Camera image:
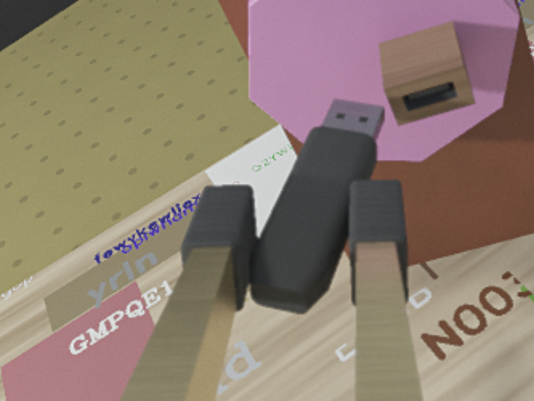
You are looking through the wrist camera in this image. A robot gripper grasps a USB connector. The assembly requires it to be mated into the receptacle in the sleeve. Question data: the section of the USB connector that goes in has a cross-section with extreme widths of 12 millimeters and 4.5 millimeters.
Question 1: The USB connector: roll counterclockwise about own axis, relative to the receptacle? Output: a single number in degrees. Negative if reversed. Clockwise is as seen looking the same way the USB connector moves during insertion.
-17

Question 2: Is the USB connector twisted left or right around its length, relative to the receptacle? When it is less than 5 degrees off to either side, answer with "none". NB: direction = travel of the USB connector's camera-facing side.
Right

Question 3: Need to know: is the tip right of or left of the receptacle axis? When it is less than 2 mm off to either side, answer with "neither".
Left

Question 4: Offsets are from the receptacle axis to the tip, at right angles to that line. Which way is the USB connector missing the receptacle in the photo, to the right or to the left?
It's missing it to the left.

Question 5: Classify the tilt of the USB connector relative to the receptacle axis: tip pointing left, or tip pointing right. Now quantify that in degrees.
Right, 19 degrees

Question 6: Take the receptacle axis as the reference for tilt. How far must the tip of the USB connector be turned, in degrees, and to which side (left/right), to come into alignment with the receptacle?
19 degrees, left

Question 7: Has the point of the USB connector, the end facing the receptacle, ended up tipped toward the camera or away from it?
Toward the camera

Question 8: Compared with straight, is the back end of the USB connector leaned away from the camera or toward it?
Away from the camera
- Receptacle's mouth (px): [429, 96]
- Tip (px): [359, 108]
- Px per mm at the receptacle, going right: 4.3
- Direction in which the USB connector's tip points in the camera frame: [0.27, -0.61, 0.74]
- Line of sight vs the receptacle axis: 36 degrees
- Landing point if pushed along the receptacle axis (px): [358, 100]
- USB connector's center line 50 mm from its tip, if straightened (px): [369, 276]
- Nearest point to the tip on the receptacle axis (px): [431, 104]
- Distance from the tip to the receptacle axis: 16.5 mm
